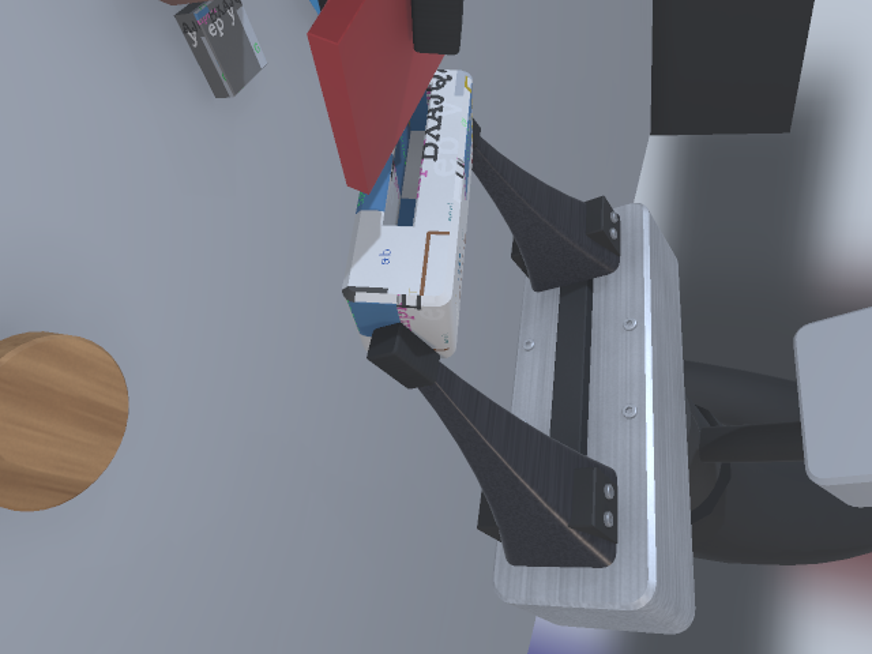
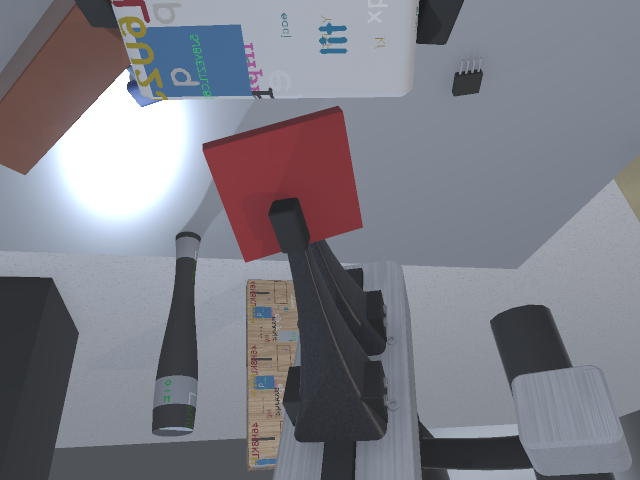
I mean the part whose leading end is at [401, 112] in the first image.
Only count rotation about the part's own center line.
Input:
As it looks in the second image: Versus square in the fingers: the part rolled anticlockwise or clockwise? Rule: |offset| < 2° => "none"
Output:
Anticlockwise
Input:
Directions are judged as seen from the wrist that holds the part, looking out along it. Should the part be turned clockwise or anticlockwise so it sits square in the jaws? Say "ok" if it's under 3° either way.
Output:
Anticlockwise
